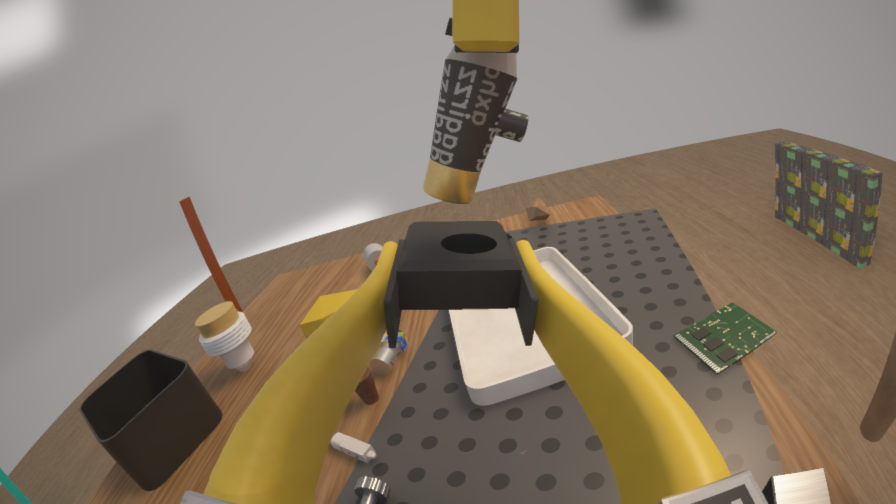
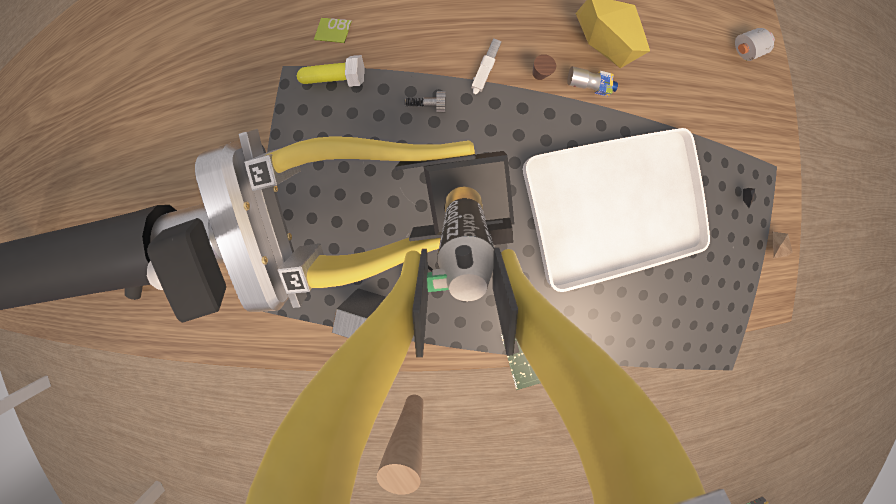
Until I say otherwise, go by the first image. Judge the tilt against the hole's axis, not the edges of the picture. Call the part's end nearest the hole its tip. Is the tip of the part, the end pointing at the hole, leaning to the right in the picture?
No

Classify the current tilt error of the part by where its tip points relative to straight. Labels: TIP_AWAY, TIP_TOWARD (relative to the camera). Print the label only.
TIP_AWAY

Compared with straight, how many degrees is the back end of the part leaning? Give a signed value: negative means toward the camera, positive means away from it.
-2°

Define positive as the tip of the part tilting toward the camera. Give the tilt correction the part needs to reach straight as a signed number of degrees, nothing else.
2

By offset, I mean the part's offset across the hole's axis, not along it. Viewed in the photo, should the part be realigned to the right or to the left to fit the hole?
Right

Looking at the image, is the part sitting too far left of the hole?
Yes

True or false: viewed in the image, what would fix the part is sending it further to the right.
True
